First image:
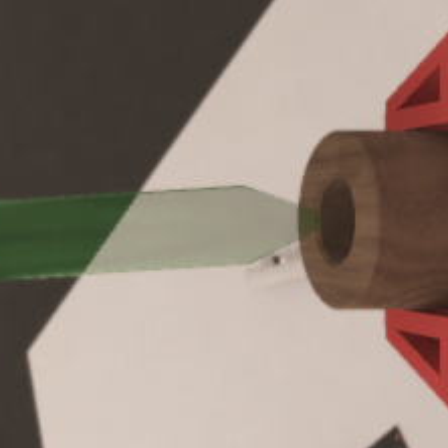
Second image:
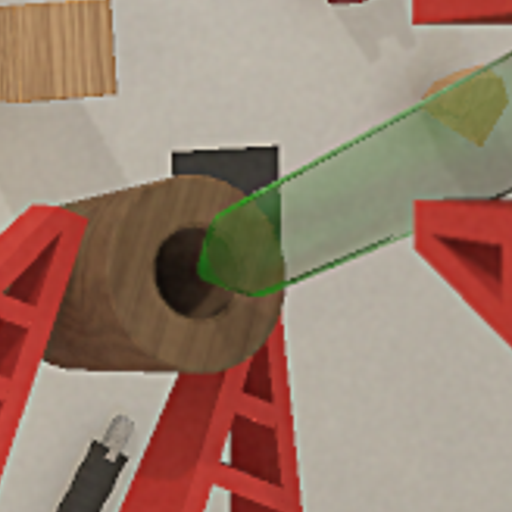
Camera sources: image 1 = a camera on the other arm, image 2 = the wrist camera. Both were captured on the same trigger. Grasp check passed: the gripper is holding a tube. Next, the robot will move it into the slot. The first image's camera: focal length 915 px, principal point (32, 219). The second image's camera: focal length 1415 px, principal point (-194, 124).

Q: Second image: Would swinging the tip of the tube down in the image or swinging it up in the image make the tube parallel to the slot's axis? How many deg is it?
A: 10° up
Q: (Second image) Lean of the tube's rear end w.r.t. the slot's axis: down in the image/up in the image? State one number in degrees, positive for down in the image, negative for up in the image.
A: -10
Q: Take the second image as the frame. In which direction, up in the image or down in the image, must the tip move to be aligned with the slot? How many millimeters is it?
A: 0.1 mm down
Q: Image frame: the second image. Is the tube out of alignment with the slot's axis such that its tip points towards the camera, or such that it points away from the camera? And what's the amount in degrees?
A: 1° towards
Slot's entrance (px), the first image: (333, 219)
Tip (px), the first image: (317, 220)
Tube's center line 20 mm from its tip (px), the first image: (173, 229)
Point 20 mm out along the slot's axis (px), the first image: (194, 219)
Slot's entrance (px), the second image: (198, 272)
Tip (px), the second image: (207, 270)
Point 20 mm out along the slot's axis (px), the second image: (286, 263)
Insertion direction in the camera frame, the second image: [-0.23, 0.16, 0.96]
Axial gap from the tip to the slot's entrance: 2.3 mm
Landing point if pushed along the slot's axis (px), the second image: (198, 271)
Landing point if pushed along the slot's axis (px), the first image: (332, 220)
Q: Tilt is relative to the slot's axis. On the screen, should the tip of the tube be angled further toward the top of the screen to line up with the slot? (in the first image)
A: No
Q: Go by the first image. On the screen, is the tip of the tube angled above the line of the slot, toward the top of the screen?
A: Yes
